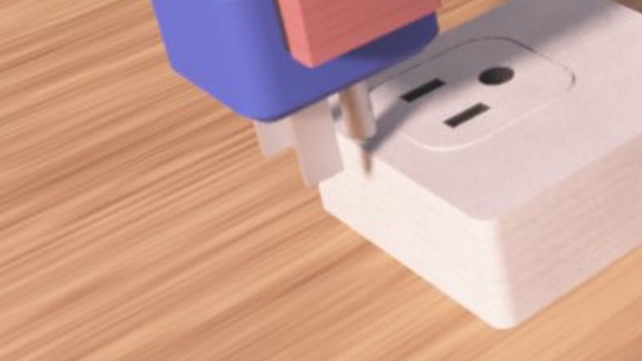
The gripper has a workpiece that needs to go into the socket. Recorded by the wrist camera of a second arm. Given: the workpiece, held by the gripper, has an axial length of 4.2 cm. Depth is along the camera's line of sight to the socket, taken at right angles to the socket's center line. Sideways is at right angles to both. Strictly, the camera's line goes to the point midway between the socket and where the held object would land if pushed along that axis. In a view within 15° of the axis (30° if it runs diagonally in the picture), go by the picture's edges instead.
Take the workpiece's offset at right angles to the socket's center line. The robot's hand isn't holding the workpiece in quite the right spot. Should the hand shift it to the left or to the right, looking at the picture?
It should shift it to the right.

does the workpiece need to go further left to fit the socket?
no

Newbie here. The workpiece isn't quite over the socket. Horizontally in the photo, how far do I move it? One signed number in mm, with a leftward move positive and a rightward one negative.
-23.7 mm

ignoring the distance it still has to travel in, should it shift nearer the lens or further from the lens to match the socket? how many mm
further from the lens, 12.2 mm
